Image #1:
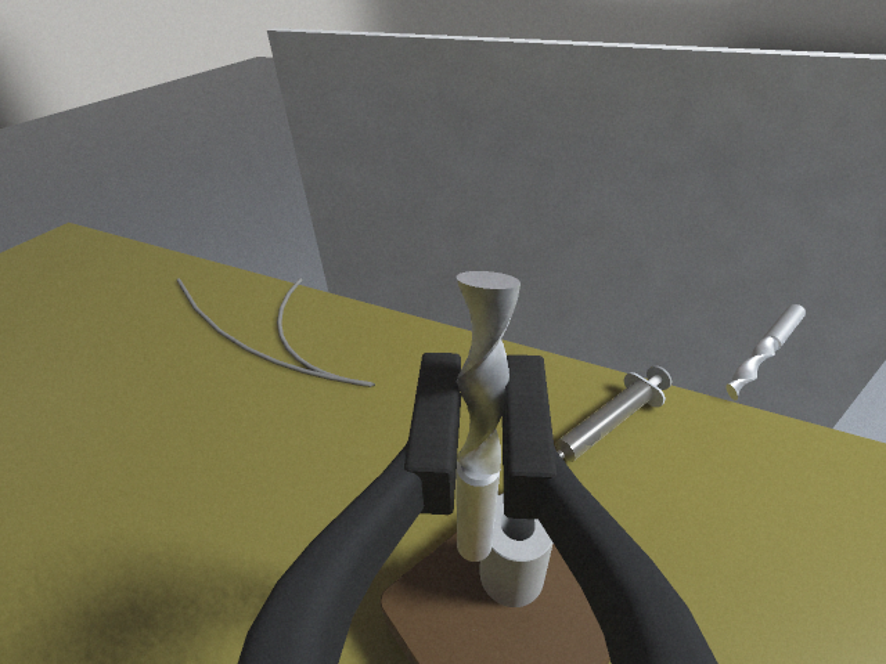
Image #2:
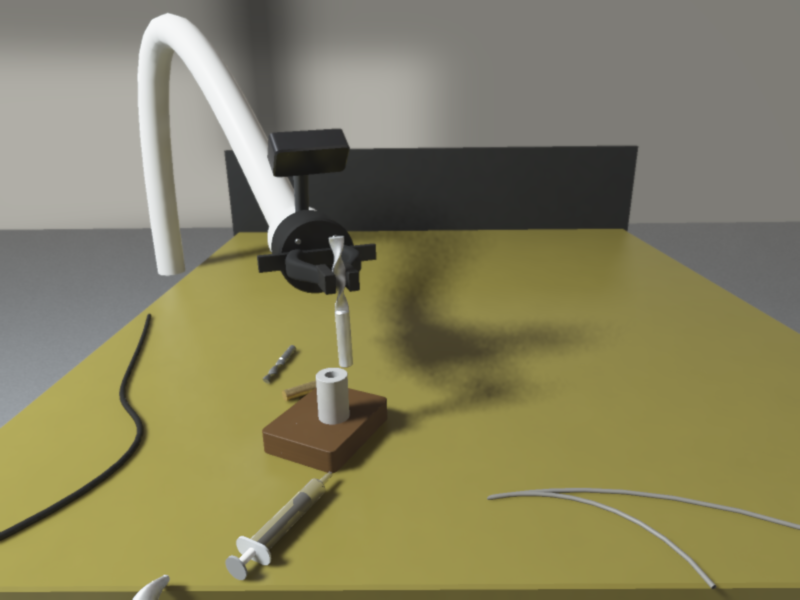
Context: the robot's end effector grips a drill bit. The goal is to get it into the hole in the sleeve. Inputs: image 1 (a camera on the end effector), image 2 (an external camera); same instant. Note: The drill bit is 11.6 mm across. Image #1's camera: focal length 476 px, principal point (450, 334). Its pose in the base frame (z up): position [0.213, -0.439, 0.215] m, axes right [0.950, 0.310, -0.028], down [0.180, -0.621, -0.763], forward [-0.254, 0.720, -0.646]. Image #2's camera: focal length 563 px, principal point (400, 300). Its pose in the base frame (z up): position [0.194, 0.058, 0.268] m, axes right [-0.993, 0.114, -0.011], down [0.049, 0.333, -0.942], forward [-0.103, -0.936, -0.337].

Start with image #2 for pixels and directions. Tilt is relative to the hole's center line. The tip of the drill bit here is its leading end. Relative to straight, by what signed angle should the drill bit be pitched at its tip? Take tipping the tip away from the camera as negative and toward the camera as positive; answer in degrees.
-2°
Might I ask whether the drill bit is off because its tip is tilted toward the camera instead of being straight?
Yes
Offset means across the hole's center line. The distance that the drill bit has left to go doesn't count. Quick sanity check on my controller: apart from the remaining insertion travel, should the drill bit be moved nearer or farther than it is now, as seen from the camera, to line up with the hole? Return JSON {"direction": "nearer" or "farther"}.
{"direction": "nearer"}
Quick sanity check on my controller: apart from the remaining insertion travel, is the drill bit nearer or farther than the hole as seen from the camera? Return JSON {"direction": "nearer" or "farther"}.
{"direction": "farther"}
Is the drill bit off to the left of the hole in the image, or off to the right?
It's off to the right.
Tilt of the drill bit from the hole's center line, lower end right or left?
Right
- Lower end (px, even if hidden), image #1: (474, 545)
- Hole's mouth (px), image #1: (517, 523)
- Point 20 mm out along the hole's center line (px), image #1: (521, 492)
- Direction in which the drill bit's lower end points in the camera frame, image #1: [0.01, 0.74, 0.67]
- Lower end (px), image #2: (346, 365)
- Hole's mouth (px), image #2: (331, 374)
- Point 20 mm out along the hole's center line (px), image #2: (330, 352)
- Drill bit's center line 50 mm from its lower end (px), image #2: (341, 308)
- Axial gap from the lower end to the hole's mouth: 1.5 mm
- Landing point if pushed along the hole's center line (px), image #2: (346, 366)
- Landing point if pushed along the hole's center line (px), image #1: (474, 547)
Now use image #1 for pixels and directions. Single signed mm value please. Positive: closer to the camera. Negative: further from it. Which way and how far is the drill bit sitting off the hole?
10.0
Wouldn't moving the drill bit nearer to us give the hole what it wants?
No
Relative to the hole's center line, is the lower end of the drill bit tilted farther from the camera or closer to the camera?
Farther
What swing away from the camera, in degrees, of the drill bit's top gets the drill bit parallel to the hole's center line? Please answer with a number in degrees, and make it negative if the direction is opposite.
2
